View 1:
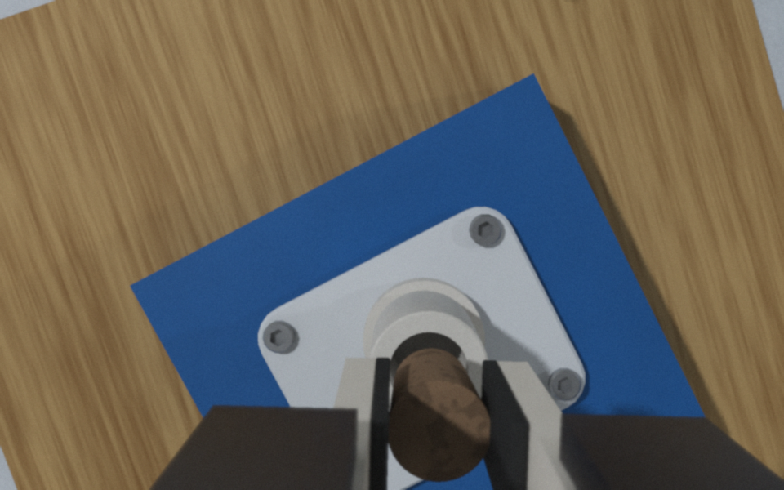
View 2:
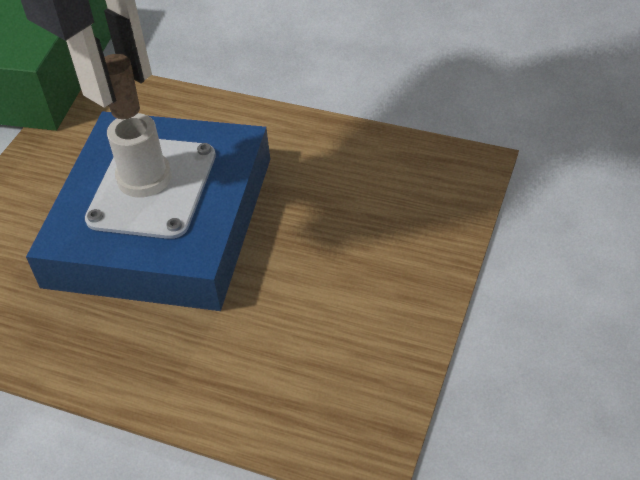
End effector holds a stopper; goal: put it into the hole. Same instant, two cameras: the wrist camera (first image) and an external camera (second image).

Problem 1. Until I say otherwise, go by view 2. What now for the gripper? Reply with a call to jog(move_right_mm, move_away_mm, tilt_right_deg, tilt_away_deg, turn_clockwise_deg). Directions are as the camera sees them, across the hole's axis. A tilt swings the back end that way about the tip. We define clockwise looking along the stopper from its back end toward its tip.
jog(0.1, -0.2, 0, 0, 0)

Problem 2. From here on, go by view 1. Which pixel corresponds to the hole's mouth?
(428, 371)

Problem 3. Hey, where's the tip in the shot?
(431, 385)

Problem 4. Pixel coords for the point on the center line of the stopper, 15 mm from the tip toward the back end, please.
(435, 411)

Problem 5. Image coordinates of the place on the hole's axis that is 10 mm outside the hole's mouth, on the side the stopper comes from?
(430, 385)

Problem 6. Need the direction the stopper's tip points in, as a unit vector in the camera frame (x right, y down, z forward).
[0.00, -0.09, 1.00]

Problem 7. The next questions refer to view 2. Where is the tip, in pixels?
(125, 109)

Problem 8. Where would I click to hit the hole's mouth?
(131, 128)

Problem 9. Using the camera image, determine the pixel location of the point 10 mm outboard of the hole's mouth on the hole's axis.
(126, 111)

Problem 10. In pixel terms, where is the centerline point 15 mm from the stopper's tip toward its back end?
(118, 83)

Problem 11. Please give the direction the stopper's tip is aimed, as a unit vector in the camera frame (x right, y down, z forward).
[0.05, 0.66, 0.75]

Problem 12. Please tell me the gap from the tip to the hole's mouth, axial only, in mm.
10.8

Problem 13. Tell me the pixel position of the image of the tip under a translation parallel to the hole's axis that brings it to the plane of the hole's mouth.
(130, 128)

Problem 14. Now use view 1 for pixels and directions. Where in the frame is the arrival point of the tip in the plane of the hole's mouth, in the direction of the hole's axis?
(428, 369)
